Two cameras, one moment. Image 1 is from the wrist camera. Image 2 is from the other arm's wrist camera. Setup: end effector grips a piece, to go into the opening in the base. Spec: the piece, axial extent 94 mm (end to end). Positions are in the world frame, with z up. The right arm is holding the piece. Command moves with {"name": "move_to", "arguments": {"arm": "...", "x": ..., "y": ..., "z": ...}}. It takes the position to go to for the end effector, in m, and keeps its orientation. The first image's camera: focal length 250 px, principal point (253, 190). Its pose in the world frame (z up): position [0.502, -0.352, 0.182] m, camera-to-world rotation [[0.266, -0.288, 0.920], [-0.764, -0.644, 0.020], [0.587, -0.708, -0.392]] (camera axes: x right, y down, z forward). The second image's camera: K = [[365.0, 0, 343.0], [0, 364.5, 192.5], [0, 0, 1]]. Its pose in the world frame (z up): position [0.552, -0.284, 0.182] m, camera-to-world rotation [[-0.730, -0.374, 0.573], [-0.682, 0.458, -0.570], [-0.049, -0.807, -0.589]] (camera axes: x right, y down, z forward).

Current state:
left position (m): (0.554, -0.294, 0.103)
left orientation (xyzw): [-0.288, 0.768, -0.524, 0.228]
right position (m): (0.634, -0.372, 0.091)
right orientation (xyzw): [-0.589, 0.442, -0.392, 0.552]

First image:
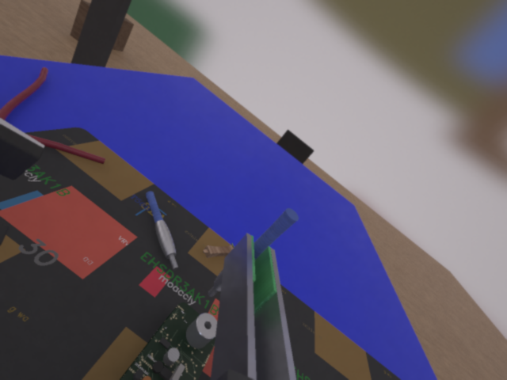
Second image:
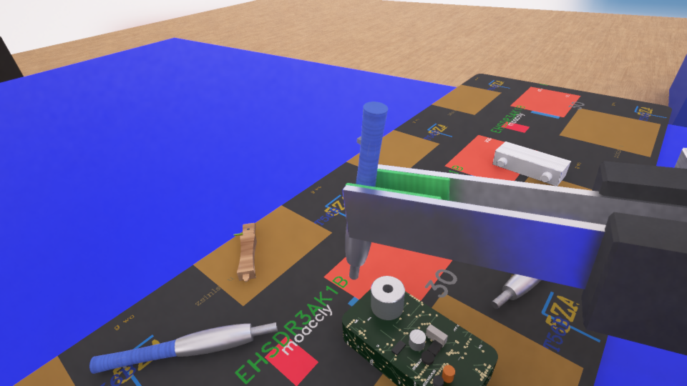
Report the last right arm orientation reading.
[-0.589, 0.442, -0.392, 0.552]
